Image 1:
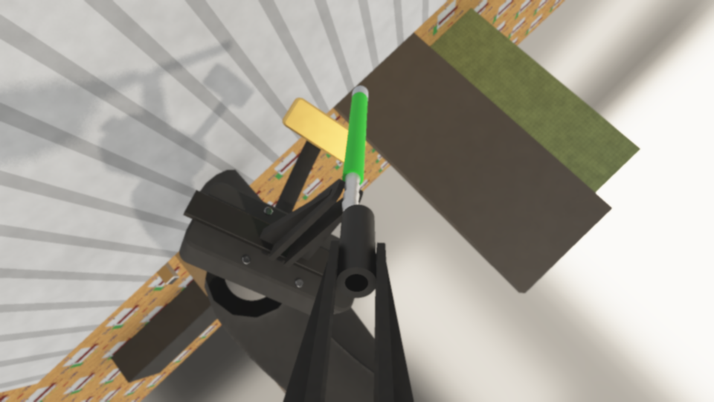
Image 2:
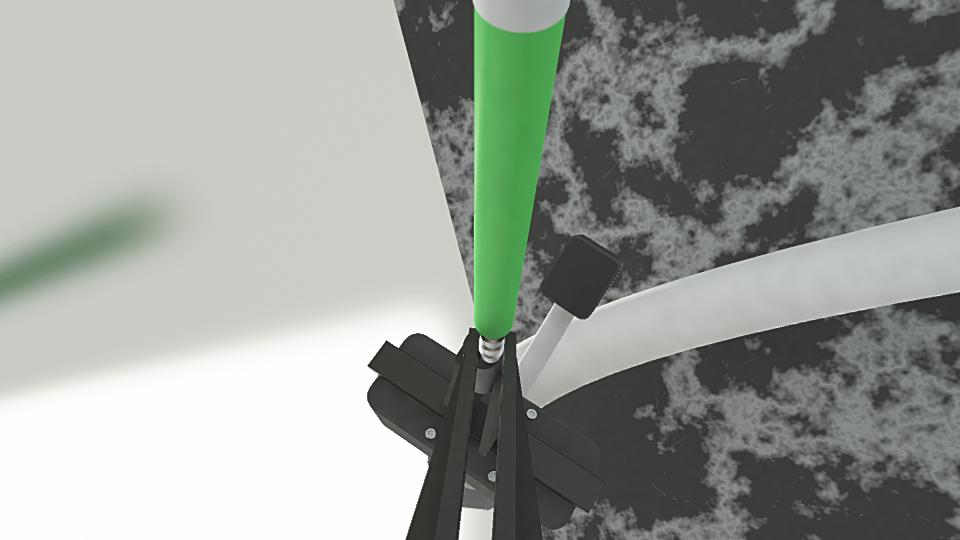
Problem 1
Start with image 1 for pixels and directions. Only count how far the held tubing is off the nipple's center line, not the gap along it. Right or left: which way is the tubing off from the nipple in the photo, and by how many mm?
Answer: Right, 3.2 mm
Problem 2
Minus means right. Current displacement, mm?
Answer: -3.2 mm
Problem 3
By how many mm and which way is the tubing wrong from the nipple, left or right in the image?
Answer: 3.2 mm right
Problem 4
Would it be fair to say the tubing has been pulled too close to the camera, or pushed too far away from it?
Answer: pulled
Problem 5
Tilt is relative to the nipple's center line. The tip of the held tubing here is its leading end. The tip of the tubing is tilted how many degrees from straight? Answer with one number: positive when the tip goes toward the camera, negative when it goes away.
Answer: -2°
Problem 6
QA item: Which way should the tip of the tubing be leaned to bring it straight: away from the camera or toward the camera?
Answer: The tip should be leaned 2° toward the camera.
